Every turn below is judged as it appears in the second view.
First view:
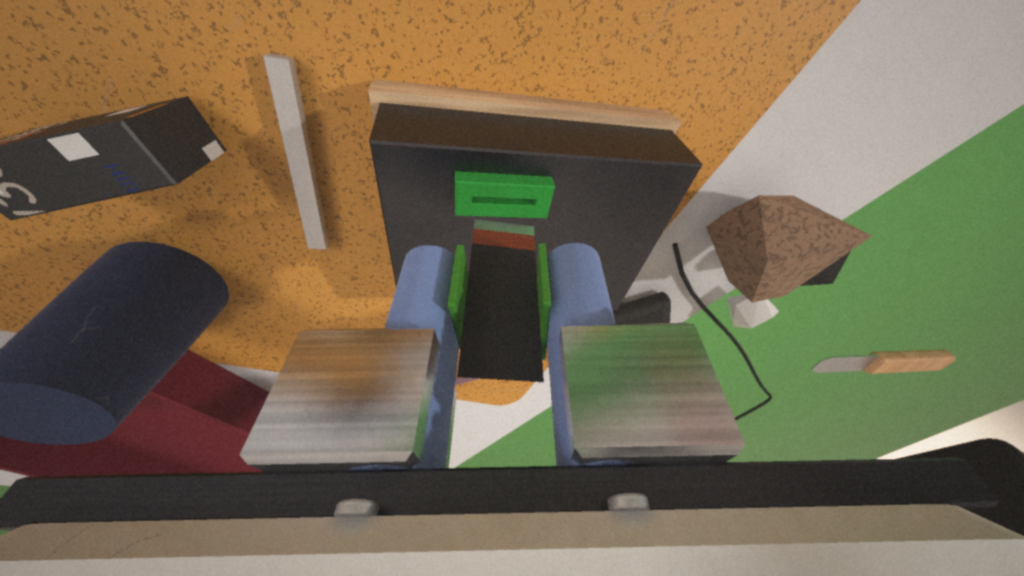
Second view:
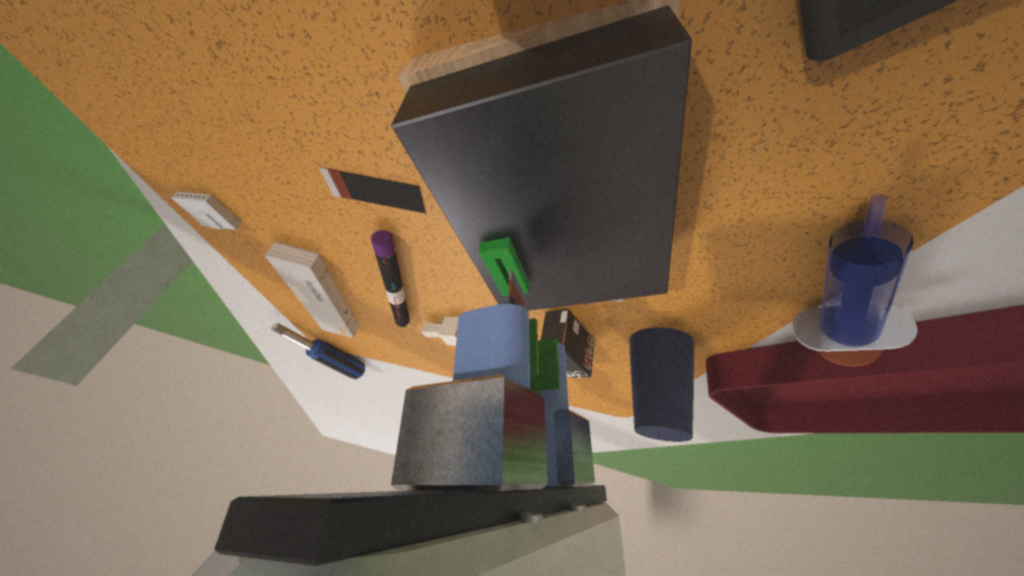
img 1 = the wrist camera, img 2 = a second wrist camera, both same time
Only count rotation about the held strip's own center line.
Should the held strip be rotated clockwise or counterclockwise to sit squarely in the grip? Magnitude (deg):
Counterclockwise, 10 degrees
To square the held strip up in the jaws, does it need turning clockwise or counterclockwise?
Counterclockwise
